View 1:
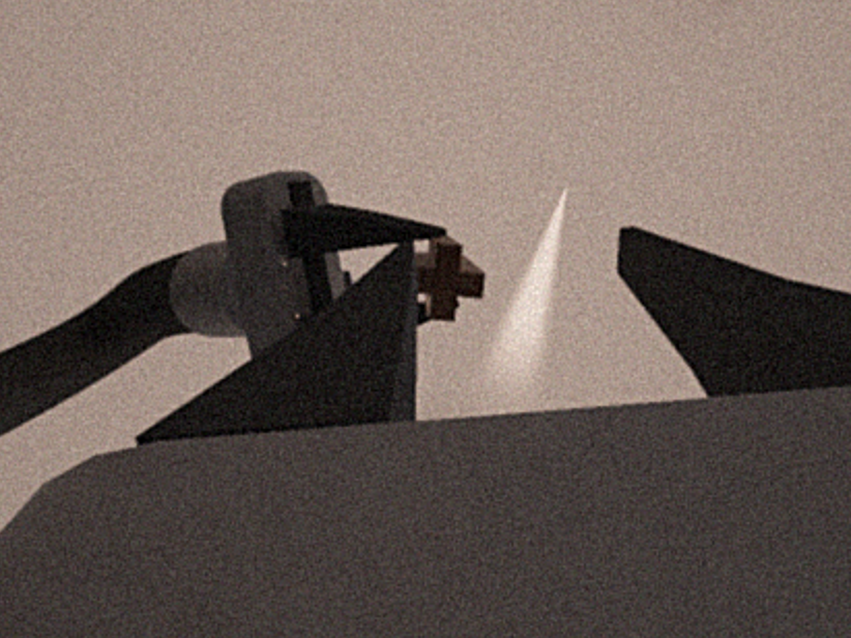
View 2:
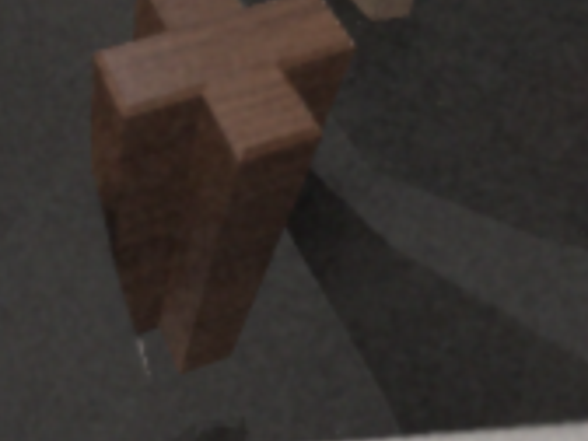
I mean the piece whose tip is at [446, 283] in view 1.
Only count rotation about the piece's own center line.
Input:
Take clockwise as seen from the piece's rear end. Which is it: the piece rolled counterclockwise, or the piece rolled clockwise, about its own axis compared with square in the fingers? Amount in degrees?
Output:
Counterclockwise, 15.7°
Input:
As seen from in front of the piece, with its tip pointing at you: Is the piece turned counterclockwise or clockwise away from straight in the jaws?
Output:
Clockwise
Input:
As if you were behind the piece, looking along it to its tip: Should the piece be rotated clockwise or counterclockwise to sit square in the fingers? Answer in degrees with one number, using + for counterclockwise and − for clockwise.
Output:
-15.7
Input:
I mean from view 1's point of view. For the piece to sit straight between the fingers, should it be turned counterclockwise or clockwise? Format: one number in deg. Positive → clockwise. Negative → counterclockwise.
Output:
-15.7
